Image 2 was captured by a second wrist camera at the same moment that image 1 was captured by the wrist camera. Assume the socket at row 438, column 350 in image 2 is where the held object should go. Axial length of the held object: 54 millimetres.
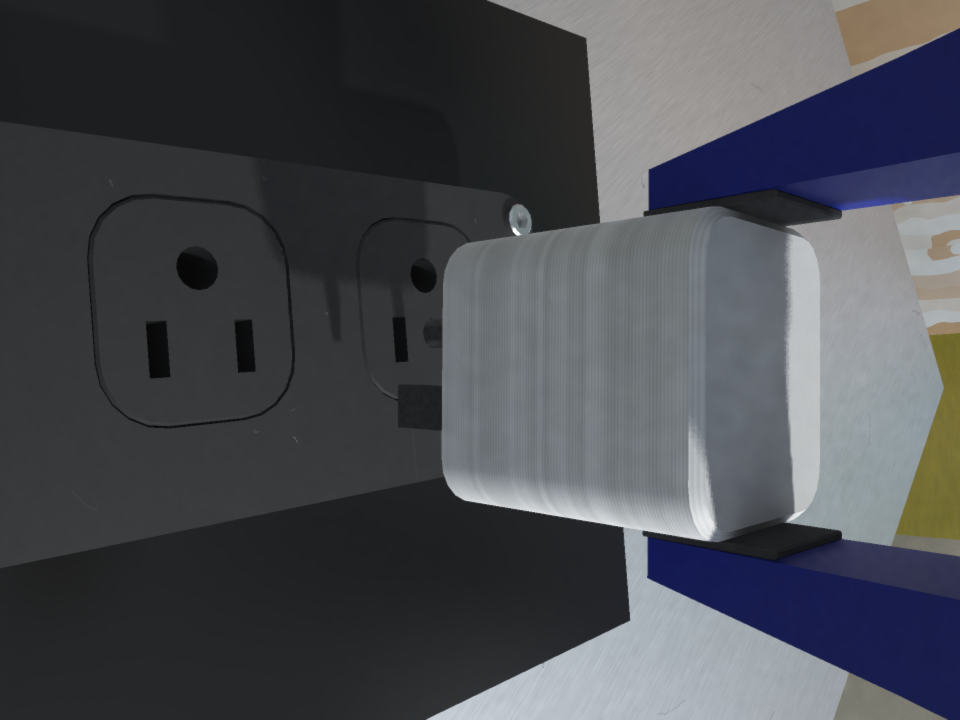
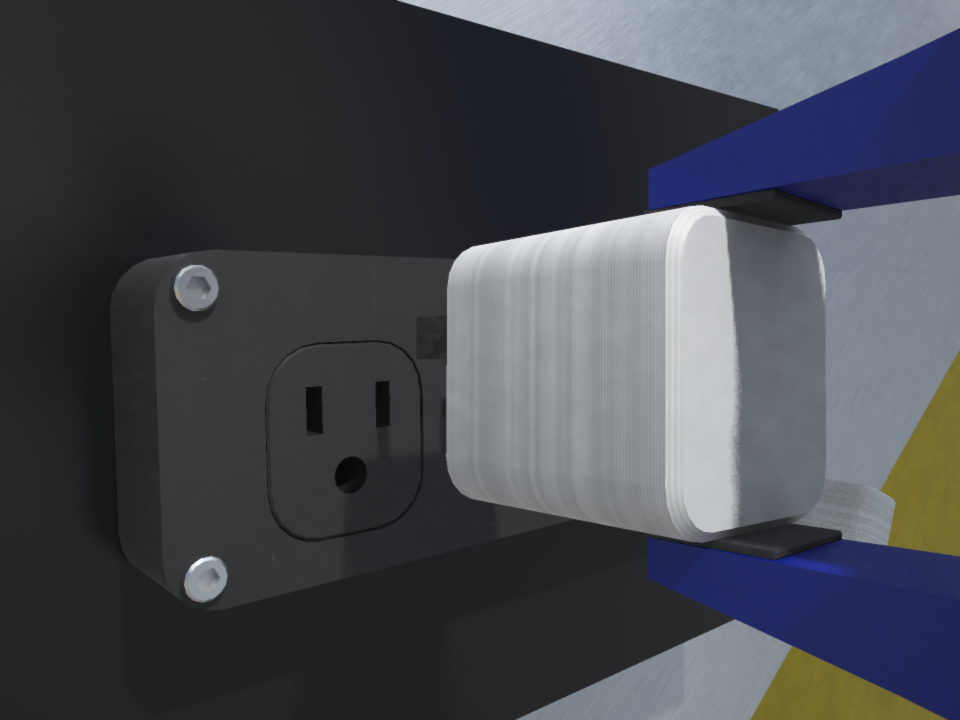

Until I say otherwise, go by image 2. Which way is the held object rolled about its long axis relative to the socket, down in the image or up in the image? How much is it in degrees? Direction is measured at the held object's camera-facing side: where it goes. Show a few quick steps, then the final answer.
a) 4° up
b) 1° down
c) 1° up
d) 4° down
Across its tip, its midline runs from [451, 424] to [452, 320]
Matched to the socket, that would run from [454, 424] to [449, 320]
So it's rolled about 4° up in the image
So: a
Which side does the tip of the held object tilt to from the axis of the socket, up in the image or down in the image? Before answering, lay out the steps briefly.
Tip at [451, 372]
50 mm back along its center line: [731, 373]
If it were straight, that would be at [734, 397]
The difference has a component of 22.6 px up in the image
At about 9.1 px/mm, that's 22.6 / 9.1 = 2.5 mm
Its rear end leans asin(2.5 / 50) = 3° that way, so its tip points down in the image
So: down
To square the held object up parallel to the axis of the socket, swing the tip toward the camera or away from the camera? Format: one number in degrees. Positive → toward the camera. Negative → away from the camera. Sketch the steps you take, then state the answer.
If it were straight, the held object would be seen about 39° from end-on
It's seen about 38° from end-on
Its rear end leans 39 - 38 = 1° toward the camera, so its tip points away from the camera
So: 1
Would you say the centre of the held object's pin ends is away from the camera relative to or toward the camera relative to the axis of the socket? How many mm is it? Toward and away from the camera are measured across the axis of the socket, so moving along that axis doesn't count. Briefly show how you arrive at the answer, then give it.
Image 2: tip at [451, 372], socket at [350, 438]
Image 1: tip at [432, 371], socket at [426, 309]
Let g be the gap along the axis, d the offset away from image 2's camera, and s the offset downward in image 2
s ≈ -12.8 mm
In image 2 it looks 12.9 mm out along the axis: 0.53 g + 0.84 d + 0.08 s = 12.9
In image 1 it looks -0.6 mm out along the axis: 0.67 g - 0.71 d + 0.23 s = -0.6
Solving: g = 12.6 mm, d = 8.6 mm
So: away, 8.6 mm
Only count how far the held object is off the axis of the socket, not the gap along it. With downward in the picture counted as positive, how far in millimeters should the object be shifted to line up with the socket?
+12.8 mm
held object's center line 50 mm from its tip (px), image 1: [738, 373]
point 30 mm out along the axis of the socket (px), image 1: [559, 288]
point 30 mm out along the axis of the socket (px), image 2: [468, 465]
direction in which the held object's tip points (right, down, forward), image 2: [-0.64, 0.01, 0.77]
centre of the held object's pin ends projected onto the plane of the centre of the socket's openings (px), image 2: [405, 368]
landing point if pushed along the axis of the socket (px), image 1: [381, 374]
